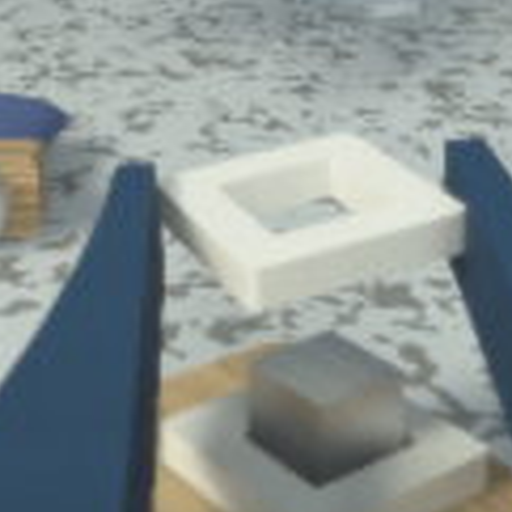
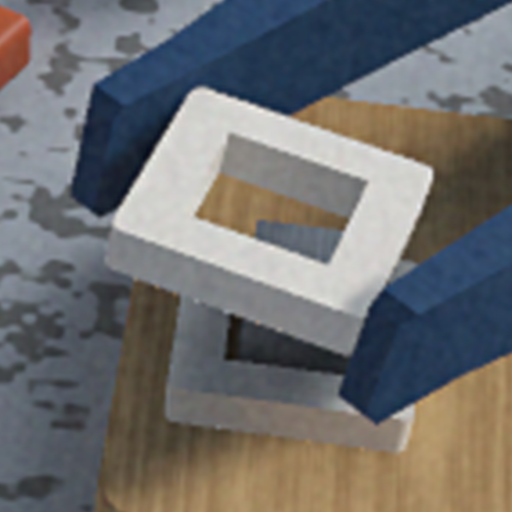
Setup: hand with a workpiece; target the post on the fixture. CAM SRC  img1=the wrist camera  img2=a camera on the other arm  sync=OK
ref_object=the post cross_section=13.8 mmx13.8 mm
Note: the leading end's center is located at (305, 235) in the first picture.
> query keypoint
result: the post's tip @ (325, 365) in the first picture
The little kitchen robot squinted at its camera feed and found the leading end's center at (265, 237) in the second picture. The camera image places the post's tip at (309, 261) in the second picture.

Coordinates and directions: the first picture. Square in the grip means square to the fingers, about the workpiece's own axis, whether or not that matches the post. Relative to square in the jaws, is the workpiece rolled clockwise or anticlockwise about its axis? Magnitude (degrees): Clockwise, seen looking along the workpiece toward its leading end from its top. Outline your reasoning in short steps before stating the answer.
Across its leading end, its midline runs from (200, 264) to (405, 207)
Square in the fingers, that would run from (190, 243) to (421, 227)
So it's rolled about 24° anticlockwise
Final answer: Anticlockwise, 24°

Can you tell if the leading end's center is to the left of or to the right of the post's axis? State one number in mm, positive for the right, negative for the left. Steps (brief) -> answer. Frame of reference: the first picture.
Leading end at (305, 235), post at (325, 365)
Gap along the axis ≈ 12.1 mm
Pushed straight on, it lands at (303, 318)
Its miss has a component of 24.3 px to the left
Scale that way ≈ 7.8 px/mm
Offset = 24.3 / 7.8 = 3.1 mm
Final answer: -3.1

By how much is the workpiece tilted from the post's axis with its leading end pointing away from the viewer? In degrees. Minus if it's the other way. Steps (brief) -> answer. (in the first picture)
If it were straight, the workpiece would be seen about 67° from end-on
It's seen about 63° from end-on
Its top leans 67 - 63 = 4° toward the viewer, so its leading end points away from the viewer
Final answer: 4

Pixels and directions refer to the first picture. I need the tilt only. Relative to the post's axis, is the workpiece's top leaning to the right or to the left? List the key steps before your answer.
Leading end at (305, 235)
10 mm back along its center line: (302, 164)
If it were straight, that would be at (308, 162)
The difference has a component of 5.6 px to the left
At about 7.91 px/mm, that's 5.6 / 7.91 = 0.7 mm
Its top leans asin(0.7 / 10) = 4° that way, so its leading end points to the right
Final answer: Left

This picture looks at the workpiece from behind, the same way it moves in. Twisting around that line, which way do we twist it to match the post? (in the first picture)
Counterclockwise.

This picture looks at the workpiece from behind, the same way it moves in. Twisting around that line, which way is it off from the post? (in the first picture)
Clockwise.

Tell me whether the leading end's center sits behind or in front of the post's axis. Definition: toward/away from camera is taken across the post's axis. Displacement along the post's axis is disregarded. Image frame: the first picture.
Behind

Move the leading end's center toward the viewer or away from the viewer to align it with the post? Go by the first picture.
Toward
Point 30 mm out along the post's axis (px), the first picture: (334, 136)
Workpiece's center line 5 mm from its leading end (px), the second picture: (275, 203)
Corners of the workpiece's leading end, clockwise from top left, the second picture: (185, 125), (421, 208), (354, 361), (100, 267)
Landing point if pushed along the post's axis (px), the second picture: (252, 316)

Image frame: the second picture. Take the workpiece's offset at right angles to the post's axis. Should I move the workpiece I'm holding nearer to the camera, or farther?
I should move it farther.

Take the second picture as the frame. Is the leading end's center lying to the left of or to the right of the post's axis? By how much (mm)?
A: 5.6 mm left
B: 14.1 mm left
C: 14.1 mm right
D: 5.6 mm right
A

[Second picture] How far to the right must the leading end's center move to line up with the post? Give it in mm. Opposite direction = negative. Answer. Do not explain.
5.6
